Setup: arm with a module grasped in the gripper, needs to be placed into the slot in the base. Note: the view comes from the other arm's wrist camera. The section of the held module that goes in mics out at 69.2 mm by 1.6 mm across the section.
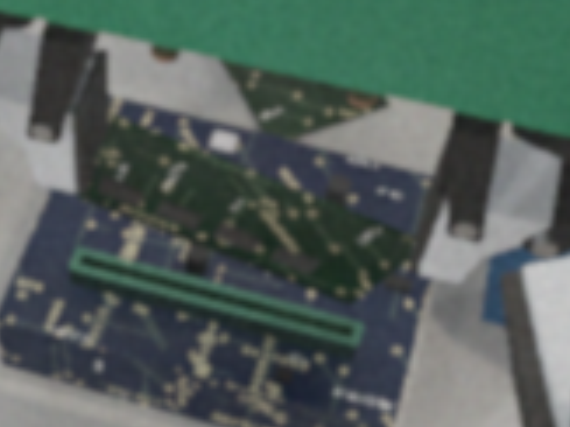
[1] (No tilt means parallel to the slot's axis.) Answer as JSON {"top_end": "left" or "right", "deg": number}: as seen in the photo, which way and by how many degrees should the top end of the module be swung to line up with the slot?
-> {"top_end": "left", "deg": 14}
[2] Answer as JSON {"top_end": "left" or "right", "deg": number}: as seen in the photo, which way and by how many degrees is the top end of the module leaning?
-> {"top_end": "right", "deg": 14}
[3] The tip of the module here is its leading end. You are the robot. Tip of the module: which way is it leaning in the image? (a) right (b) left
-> b
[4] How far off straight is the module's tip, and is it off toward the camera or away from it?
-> 14°, away from the camera
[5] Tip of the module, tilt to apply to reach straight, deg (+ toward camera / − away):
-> 14°
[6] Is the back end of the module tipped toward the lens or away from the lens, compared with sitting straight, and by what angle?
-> Toward the lens, 14°
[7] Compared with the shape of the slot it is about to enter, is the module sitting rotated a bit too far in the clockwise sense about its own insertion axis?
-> No
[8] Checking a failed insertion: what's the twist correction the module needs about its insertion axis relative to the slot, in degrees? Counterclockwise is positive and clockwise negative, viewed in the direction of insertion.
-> -2°
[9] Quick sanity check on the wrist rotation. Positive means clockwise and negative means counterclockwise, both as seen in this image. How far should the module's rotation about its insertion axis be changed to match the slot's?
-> 2°
